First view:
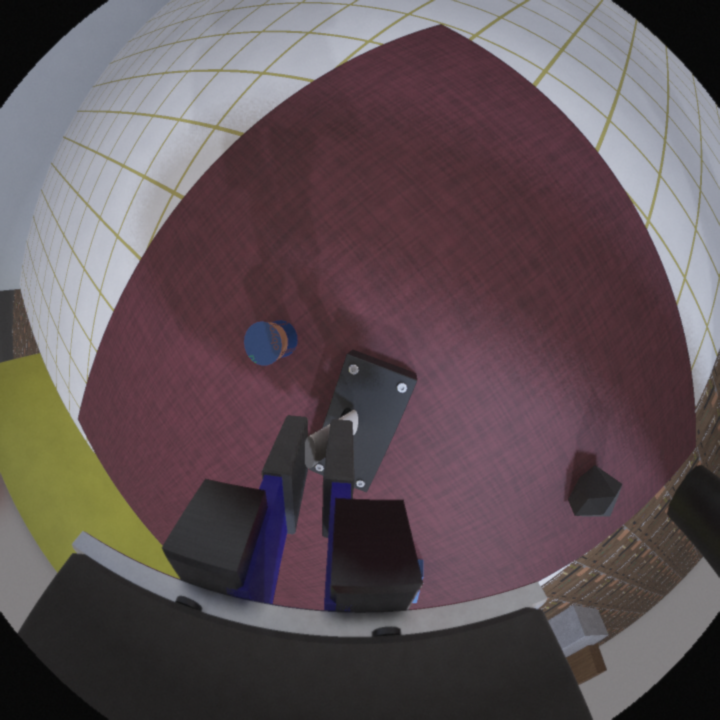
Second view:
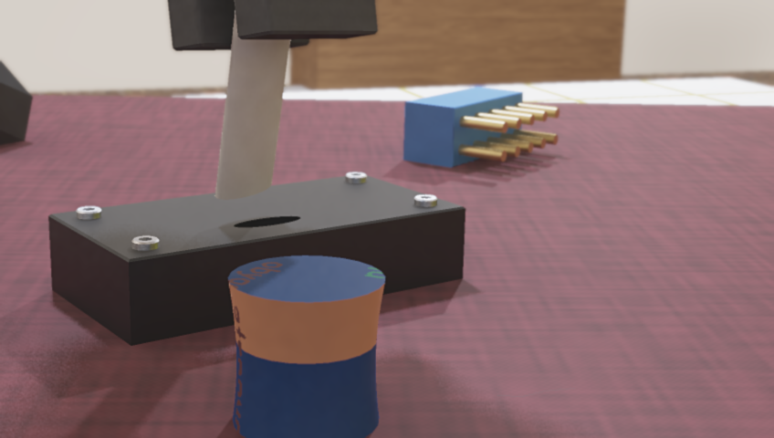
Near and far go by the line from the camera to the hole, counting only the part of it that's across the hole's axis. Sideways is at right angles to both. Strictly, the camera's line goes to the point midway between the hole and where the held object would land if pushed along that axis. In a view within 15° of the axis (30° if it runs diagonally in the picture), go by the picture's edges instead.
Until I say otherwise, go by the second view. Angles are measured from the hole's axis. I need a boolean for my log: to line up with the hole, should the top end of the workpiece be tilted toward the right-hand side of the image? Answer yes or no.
no
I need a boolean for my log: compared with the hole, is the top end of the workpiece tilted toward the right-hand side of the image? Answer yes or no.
yes
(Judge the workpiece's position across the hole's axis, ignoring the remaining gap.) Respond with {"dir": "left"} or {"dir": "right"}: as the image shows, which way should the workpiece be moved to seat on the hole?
{"dir": "right"}
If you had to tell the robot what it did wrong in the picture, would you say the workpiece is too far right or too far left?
I'd say it's too far left.
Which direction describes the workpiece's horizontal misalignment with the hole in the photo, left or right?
Left
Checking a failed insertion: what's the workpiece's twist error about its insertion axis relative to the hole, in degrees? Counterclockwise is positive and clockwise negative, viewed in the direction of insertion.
14°
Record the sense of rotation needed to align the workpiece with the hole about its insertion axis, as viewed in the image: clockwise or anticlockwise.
clockwise
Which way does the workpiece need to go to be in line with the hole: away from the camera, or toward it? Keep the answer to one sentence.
It needs to go toward the camera.
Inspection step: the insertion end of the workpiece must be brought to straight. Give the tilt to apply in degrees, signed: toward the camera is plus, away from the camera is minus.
13°
